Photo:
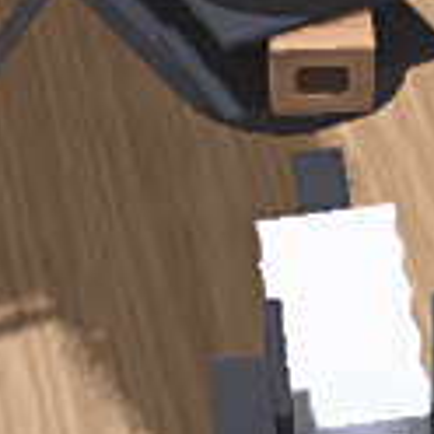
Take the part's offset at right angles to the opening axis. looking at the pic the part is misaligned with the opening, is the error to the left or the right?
to the left
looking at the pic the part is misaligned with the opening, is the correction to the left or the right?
to the right
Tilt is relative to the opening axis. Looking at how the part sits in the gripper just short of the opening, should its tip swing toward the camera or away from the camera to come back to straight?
Its tip should swing 5° toward the camera.
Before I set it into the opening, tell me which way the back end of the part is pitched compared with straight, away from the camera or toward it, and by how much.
Toward the camera by 5°
